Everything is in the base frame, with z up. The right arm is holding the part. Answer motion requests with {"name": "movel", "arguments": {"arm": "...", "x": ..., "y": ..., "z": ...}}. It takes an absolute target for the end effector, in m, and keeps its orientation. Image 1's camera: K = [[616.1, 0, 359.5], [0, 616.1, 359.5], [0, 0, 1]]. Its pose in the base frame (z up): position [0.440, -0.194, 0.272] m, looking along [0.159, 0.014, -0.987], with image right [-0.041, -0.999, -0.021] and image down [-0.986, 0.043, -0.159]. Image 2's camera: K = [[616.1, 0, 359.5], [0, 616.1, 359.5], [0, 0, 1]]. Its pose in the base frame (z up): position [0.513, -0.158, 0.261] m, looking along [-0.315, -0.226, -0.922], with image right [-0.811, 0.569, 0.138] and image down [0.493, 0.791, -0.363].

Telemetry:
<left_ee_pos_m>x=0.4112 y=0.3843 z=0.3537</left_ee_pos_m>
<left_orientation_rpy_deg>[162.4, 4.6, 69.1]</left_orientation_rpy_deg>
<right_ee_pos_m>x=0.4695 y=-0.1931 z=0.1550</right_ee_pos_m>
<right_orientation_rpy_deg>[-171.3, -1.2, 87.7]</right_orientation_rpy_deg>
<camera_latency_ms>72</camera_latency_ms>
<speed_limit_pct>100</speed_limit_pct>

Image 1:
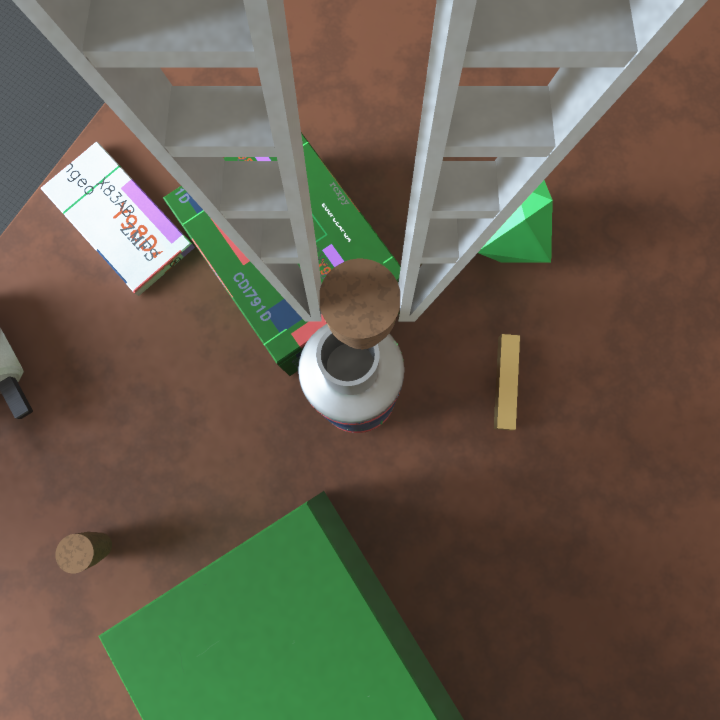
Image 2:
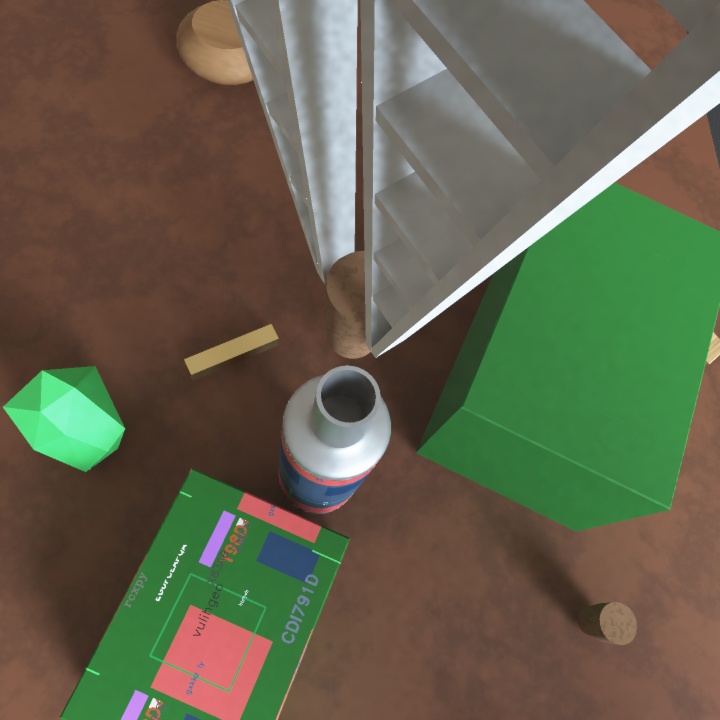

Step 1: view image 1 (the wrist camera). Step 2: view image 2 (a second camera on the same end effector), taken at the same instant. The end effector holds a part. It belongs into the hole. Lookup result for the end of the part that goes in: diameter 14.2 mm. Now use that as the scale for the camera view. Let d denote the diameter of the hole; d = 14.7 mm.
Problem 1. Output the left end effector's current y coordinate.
0.3843
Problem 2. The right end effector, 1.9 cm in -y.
{"name": "movel", "arguments": {"arm": "right", "x": 0.4695, "y": -0.2121, "z": 0.1550}}
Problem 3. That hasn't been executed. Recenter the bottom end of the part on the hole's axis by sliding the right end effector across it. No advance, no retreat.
{"name": "movel", "arguments": {"arm": "right", "x": 0.4686, "y": -0.1887, "z": 0.1550}}
